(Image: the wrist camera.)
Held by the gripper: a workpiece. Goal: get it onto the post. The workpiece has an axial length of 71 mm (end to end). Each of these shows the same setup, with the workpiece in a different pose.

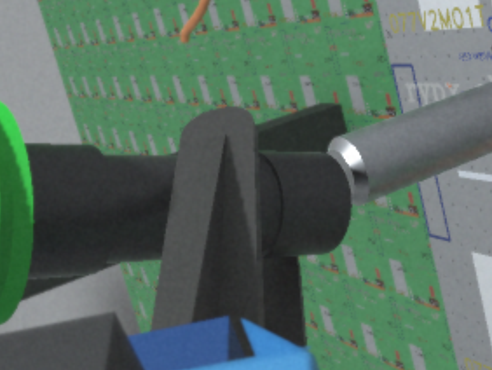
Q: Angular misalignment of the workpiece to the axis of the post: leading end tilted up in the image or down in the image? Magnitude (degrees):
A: 16° down
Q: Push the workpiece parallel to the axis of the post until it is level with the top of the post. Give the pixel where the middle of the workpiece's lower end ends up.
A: (360, 187)
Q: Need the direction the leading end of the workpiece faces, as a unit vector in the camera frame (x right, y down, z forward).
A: [0.79, -0.01, 0.61]

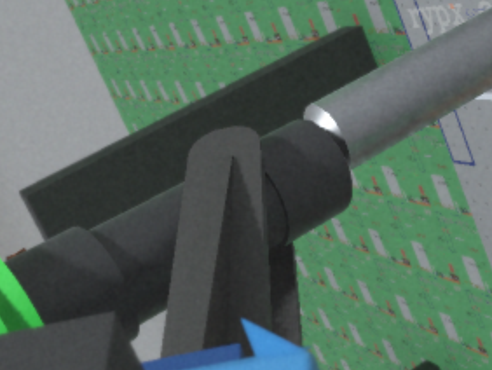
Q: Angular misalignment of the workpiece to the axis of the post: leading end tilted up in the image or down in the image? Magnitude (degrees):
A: 1° down
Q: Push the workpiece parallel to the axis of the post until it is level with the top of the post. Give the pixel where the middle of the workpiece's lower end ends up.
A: (326, 161)
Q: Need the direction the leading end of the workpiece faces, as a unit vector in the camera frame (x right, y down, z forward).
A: [0.74, -0.42, 0.52]

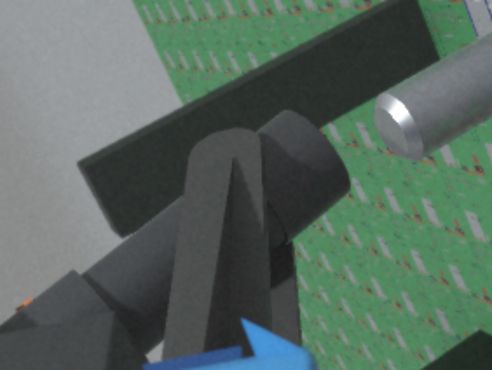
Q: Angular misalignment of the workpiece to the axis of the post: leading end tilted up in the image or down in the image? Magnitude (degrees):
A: 9° up
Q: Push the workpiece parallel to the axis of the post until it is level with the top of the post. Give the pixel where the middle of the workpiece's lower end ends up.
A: (378, 116)
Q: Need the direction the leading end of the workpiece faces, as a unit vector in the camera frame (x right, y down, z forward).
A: [0.74, -0.60, 0.30]

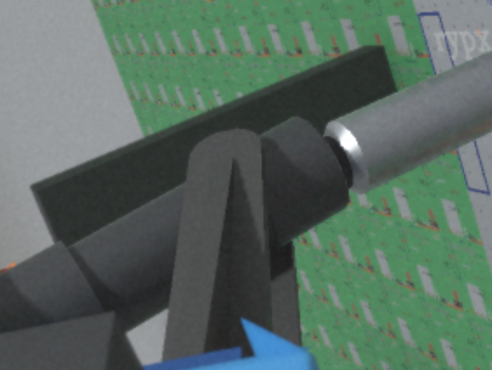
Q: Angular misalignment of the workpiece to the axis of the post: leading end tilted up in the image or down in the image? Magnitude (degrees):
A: 5° up
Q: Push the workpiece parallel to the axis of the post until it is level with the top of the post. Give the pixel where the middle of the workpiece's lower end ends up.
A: (330, 157)
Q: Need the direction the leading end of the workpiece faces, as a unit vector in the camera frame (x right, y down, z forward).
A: [0.82, -0.48, 0.30]

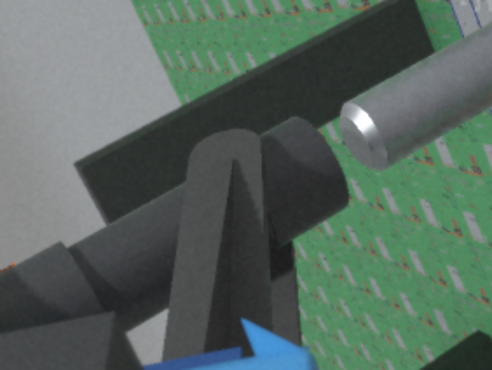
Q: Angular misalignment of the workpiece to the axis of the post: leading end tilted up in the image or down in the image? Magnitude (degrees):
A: 0°
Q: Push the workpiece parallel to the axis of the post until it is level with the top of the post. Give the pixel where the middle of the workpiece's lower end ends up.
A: (355, 141)
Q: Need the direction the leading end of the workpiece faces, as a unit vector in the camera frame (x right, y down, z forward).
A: [0.82, -0.48, 0.30]
